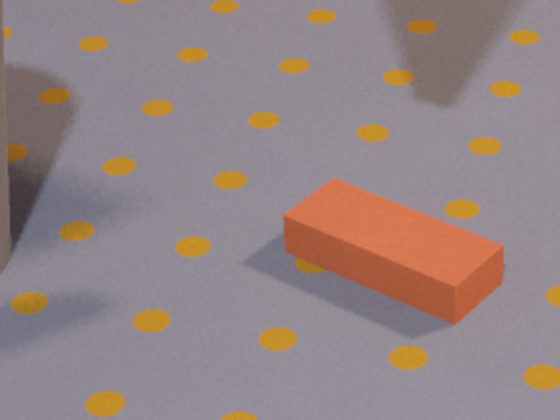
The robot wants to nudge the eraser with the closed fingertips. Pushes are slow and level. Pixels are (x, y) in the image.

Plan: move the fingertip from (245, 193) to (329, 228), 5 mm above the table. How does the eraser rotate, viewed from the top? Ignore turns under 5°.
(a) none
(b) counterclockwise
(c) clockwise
a
